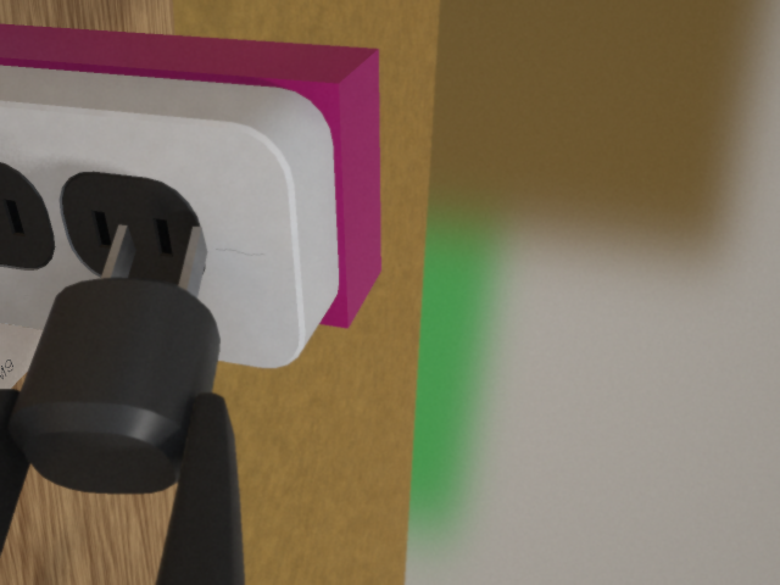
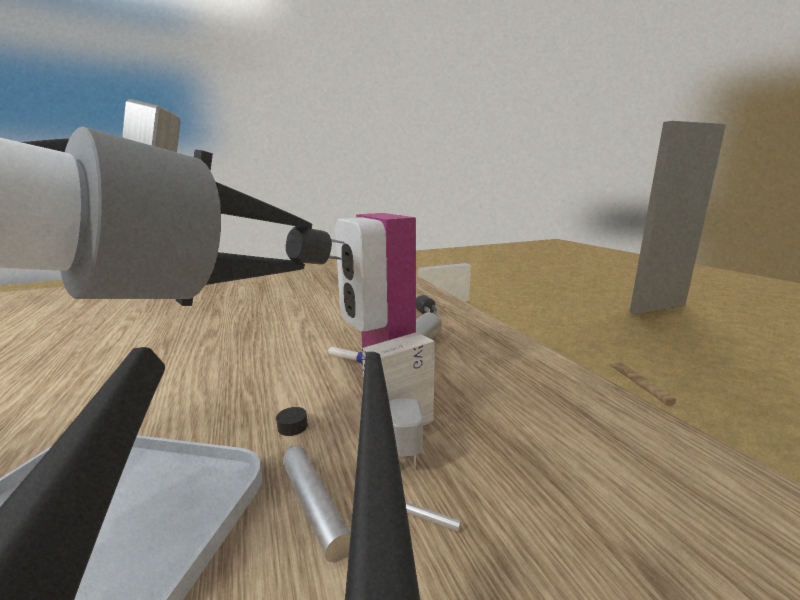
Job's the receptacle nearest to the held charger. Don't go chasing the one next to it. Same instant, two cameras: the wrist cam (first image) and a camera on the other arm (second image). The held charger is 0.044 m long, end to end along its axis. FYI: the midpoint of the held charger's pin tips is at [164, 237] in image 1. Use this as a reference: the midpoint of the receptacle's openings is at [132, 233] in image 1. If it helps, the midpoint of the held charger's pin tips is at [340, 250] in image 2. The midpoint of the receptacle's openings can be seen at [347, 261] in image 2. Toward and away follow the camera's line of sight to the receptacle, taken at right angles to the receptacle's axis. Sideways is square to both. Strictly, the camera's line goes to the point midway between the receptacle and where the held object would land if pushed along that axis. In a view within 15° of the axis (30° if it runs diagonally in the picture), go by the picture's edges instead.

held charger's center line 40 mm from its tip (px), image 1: [108, 441]
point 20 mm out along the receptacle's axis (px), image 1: [65, 288]
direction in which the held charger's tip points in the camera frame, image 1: [0.01, -0.77, 0.64]
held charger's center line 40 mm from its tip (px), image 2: [298, 244]
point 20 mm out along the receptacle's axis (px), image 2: [323, 264]
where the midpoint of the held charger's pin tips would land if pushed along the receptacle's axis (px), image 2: [345, 249]
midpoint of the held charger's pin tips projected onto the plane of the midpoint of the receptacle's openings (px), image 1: [176, 226]
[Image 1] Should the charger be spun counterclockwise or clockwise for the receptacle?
Counterclockwise
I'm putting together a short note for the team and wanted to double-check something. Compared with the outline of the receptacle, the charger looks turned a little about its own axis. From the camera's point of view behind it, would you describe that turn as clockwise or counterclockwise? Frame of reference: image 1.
Clockwise
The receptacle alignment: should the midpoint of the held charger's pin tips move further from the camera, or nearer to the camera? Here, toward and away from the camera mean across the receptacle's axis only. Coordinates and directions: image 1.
further
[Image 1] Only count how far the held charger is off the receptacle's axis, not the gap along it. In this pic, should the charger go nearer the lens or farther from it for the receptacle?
Farther
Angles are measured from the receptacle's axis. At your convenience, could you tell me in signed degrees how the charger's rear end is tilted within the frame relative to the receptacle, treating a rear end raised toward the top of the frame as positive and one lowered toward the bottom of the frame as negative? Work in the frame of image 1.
-24°
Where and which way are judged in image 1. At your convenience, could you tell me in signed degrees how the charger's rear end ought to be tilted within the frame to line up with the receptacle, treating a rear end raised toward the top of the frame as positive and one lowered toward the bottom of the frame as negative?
+24°
